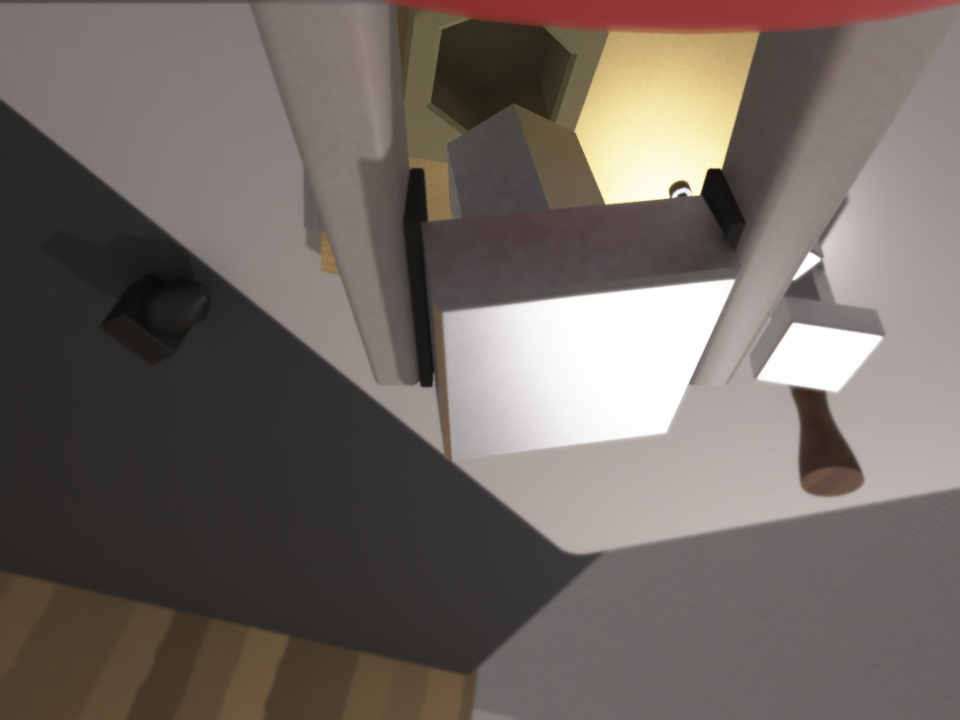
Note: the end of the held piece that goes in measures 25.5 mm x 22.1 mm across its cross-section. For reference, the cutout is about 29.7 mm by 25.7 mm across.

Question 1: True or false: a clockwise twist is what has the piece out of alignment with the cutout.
False
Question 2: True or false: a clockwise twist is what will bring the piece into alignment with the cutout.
True
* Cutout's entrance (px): (499, 81)
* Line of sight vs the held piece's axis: 37 degrees
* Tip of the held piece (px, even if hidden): (509, 165)
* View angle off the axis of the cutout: 28 degrees
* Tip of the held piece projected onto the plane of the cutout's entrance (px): (499, 91)
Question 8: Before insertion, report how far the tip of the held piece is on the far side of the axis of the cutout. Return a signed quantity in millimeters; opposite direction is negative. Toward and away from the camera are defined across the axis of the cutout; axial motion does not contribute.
2.2
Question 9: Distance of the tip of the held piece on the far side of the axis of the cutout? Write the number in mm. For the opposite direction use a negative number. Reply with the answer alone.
2.2
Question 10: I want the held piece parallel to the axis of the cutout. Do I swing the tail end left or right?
Left
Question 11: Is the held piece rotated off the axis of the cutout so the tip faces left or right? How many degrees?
Left, 6 degrees
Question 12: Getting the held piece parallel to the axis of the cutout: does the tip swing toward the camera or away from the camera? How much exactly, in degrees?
Away, 2 degrees
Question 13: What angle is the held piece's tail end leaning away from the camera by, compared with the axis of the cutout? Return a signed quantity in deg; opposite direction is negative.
2
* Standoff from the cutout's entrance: 25.7 mm
